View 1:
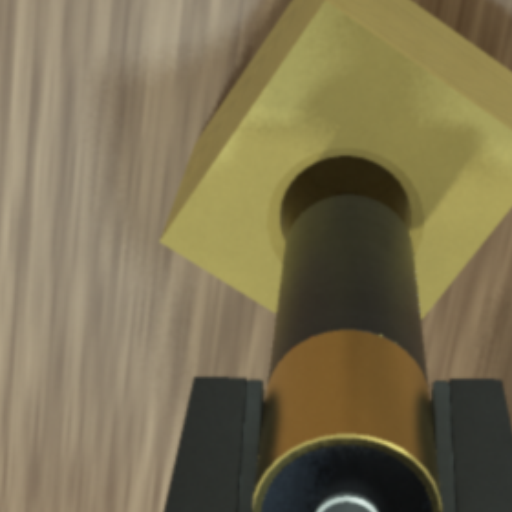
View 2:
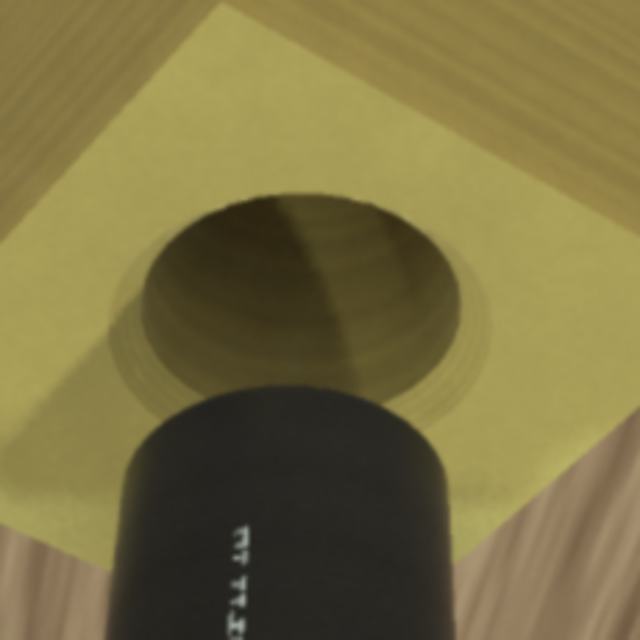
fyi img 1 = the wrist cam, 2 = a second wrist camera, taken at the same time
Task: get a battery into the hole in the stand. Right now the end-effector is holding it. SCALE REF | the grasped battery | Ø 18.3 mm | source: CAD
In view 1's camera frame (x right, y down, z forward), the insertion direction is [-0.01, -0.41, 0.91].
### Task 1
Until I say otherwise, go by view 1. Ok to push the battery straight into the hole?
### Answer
Yes. It's lined up and straight, so slide it straight in.
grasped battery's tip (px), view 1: (348, 254)
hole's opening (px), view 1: (345, 222)
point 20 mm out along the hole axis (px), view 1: (344, 277)
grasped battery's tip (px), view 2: (286, 491)
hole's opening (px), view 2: (300, 333)
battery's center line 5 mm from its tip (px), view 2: (283, 573)
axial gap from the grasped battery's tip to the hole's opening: 11.3 mm
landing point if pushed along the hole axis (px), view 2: (291, 329)
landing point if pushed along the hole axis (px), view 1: (349, 225)
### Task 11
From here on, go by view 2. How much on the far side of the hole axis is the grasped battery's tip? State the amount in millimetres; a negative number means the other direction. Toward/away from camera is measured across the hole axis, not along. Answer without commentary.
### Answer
-0.4
